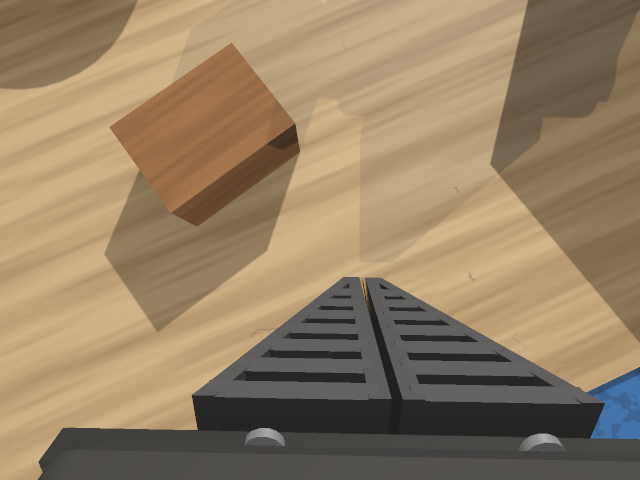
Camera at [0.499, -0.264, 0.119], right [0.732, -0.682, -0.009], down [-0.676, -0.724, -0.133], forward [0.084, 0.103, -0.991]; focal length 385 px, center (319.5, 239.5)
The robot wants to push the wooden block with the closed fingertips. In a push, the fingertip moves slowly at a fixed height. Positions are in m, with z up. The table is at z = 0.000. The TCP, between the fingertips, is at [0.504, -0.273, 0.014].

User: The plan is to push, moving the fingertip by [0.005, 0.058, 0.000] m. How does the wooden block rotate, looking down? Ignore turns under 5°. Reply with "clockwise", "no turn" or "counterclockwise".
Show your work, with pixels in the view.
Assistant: The push goes from [360, 303] to [233, 142].
In the view, it goes mostly up.
The center of mass is at [213, 140]. Projected to the push's height, it's at [210, 136].
The push's line passes right of the center of mass.
Pushing up, right of the center of mass, turns it counterclockwise.
Answer: counterclockwise
